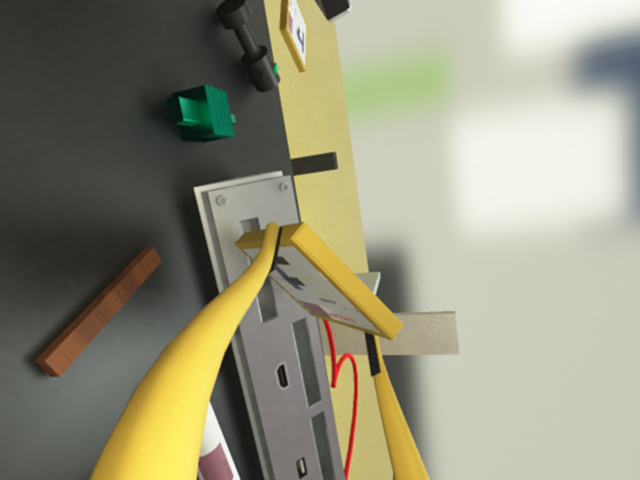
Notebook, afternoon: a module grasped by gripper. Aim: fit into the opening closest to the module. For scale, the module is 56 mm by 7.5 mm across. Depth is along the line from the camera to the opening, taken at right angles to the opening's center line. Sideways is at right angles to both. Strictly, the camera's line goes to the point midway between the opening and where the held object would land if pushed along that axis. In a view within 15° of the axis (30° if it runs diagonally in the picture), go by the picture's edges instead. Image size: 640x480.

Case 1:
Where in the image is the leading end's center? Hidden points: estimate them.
[278, 275]
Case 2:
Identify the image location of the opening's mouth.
[260, 271]
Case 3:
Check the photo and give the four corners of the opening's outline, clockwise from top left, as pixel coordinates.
[241, 222], [256, 218], [277, 316], [263, 322]
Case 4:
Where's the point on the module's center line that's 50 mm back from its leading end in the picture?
[328, 281]
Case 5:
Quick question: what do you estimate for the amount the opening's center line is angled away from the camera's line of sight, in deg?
25°
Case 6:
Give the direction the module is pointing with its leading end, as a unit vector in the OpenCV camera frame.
[-0.48, 0.05, 0.88]
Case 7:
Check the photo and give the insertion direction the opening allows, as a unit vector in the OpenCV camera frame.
[-0.52, -0.11, 0.85]
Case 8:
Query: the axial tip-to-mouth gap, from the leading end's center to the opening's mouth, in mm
17 mm
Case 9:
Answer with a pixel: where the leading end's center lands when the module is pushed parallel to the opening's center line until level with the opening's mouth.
[265, 269]
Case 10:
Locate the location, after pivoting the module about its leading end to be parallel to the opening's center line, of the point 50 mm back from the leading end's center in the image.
[332, 301]
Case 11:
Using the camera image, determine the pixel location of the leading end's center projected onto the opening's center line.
[272, 277]
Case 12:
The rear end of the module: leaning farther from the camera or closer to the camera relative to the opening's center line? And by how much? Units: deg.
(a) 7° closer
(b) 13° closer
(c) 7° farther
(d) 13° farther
a
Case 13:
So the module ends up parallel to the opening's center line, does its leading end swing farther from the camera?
no
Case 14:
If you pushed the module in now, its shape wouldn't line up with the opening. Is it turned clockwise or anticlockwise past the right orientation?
It's turned anticlockwise past it.
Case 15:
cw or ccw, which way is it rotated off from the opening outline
ccw
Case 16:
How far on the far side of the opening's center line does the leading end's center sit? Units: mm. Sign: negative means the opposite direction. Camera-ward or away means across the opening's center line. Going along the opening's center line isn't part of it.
+2
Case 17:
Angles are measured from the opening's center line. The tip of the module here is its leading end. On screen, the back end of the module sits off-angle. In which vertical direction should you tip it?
Down
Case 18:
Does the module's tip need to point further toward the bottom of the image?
No
